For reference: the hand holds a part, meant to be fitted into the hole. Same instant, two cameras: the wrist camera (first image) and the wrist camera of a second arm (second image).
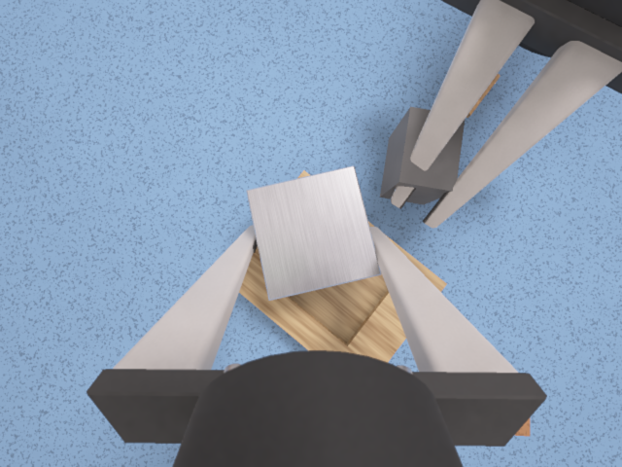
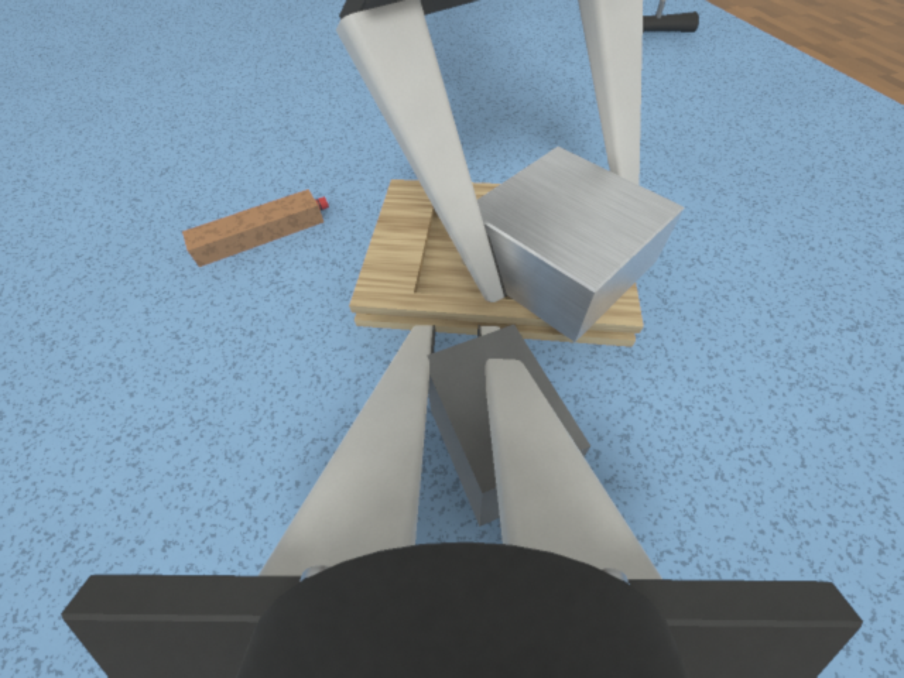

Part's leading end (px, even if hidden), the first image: [312, 236]
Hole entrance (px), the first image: [339, 277]
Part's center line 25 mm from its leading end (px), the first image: [312, 232]
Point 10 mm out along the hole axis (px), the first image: [341, 278]
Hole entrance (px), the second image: [491, 246]
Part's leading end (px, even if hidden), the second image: [558, 263]
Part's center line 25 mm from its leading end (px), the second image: [571, 214]
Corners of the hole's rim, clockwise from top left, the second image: [434, 201], [557, 207], [561, 302], [413, 292]
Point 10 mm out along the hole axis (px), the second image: [492, 228]
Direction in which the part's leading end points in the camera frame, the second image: [0.01, 0.57, 0.82]
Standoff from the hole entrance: 1 mm
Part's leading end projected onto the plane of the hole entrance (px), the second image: [557, 265]
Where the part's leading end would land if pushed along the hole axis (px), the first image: [312, 236]
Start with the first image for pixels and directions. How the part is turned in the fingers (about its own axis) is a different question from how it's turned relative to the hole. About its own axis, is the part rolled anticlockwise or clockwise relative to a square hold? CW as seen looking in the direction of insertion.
Anticlockwise
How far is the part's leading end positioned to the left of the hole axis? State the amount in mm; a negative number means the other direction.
+16
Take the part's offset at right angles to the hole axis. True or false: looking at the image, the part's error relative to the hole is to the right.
False
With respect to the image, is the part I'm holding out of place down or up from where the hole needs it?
up
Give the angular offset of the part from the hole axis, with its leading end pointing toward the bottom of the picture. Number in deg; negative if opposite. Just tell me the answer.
+1
